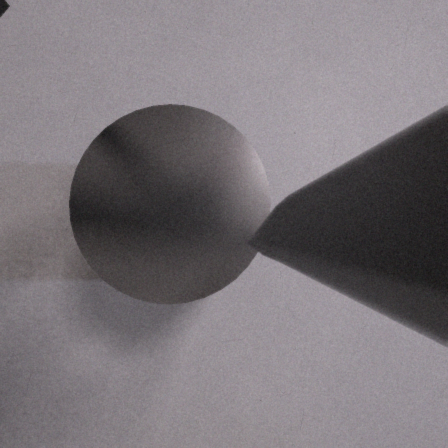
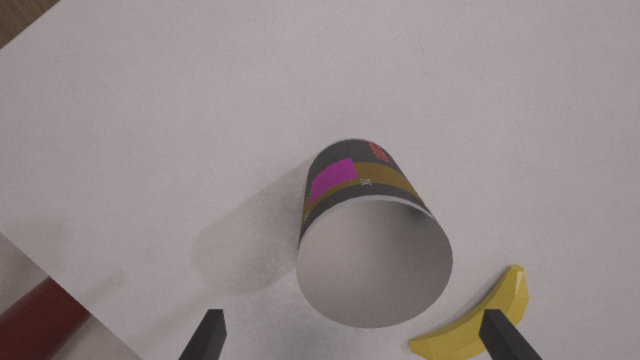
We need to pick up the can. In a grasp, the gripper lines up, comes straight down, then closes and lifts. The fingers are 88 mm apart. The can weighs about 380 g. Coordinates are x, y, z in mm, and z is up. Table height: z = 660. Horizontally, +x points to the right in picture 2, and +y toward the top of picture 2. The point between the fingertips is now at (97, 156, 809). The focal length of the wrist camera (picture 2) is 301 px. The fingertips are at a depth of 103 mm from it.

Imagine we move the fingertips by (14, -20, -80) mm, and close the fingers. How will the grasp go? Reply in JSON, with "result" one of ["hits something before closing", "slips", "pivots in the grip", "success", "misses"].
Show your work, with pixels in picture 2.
Open fingertips: (290, 242) and (433, 241)
Their height above the table: 69 mm
Way in: clear.
The fingers overlap it by 41 mm from their tips.
Width at the pads: 72 mm
Once gripped, the pads press on it about 10° from head-on.
Weight: about 380 g
Center of mass: (360, 214), 11 mm horizontally from the middle of where it's gripped
The pads can hold that.
Answer: {"result": "success"}

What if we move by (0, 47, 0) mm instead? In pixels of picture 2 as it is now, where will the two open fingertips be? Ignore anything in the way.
(206, 199) and (514, 198)

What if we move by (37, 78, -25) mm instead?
(333, 78) and (606, 76)

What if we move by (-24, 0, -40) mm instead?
(200, 252) and (388, 252)

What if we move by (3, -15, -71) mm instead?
(268, 243) and (420, 242)

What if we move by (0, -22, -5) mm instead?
(235, 356) and (463, 356)

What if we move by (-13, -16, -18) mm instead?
(210, 315) and (420, 315)

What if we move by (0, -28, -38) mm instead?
(254, 303) and (432, 303)

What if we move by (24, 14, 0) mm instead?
(293, 291) and (564, 291)
